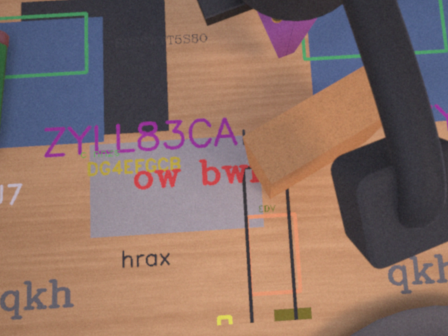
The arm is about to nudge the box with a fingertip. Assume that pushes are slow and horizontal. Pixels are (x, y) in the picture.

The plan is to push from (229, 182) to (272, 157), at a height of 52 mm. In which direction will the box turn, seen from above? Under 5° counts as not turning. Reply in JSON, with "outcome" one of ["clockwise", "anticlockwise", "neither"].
{"outcome": "neither"}
